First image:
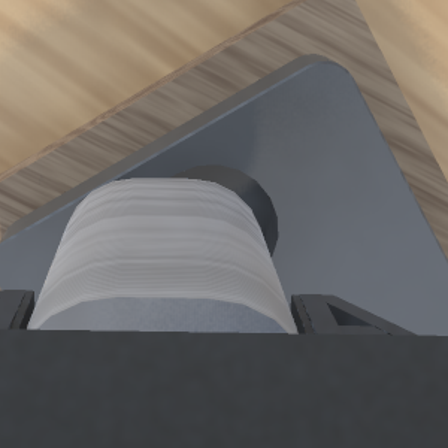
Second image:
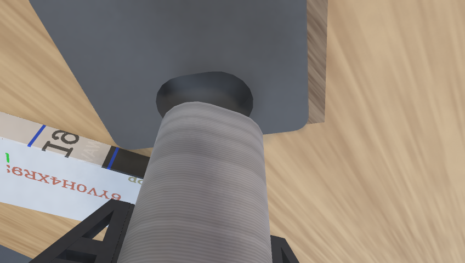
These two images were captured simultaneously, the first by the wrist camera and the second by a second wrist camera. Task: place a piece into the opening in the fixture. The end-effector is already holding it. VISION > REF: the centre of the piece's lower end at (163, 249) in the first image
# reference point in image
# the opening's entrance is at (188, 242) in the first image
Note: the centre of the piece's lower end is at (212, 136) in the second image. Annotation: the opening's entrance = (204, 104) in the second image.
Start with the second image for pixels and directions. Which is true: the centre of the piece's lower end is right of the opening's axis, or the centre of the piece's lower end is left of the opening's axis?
Right

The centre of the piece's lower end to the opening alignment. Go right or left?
Left

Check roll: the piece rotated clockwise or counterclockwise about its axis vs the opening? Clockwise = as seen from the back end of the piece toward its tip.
Clockwise

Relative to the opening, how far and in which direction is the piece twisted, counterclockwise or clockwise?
It's twisted 31.2° clockwise.

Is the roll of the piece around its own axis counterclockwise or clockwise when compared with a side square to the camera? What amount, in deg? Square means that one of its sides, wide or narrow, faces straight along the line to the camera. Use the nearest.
Clockwise, 13.7°

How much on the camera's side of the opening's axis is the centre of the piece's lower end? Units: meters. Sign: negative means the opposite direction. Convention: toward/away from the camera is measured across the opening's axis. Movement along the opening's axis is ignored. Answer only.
-0.0037
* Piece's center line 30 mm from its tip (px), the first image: (162, 321)
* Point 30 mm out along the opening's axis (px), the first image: (194, 306)
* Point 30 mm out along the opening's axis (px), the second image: (194, 170)
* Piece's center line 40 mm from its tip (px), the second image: (199, 254)
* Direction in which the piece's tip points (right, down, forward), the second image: [0.03, -0.66, 0.75]
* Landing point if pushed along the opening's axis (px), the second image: (214, 114)
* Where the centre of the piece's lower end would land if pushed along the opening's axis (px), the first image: (163, 228)

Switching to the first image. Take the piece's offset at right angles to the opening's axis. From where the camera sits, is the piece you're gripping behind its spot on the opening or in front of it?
In front

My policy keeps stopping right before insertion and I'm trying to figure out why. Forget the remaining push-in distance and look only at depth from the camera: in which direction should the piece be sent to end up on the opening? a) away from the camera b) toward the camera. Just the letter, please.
a
